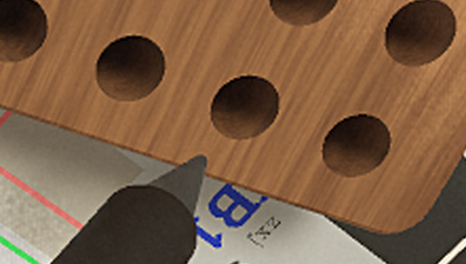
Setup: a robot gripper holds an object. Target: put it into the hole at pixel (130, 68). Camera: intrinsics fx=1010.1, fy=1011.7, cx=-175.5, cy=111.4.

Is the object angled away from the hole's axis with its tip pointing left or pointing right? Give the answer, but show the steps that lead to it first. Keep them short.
Tip at [200, 160]
20 mm back along its center line: [151, 225]
If it were straight, that would be at [265, 233]
The difference has a component of 102.5 px left
At about 9.18 px/mm, that's 102.5 / 9.18 = 11.2 mm
Its tail end leans asin(11.2 / 20) = 34° that way, so its tip points right
Final answer: Right
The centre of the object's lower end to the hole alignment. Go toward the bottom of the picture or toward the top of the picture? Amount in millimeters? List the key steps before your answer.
Tip at [200, 160], hole at [130, 68]
Gap along the axis ≈ 8.1 mm
Pushed straight in, it lands at [179, 137]
Its miss has a component of 68.9 px toward the bottom of the picture
Scale that way ≈ 7.21 px/mm
Offset = 68.9 / 7.21 = 9.6 mm
Final answer: Up, 9.6 mm
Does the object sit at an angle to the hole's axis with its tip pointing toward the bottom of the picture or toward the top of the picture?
Up
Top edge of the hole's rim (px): [134, 35]
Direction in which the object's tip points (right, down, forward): [0.56, -0.32, 0.77]
